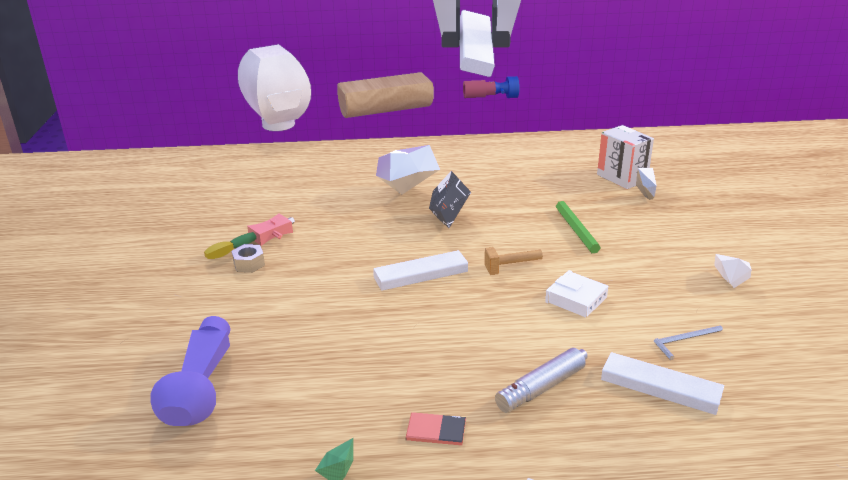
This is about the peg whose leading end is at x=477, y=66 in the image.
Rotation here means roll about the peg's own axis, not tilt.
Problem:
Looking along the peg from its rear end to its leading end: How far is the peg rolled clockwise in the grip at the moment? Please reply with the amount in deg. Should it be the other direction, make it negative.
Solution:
-15
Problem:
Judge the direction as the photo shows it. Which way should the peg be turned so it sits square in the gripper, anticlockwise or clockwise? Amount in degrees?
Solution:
15° anticlockwise
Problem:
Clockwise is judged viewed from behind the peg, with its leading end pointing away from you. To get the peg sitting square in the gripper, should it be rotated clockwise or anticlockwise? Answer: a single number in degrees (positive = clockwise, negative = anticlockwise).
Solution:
15
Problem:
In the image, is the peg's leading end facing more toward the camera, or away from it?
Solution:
toward
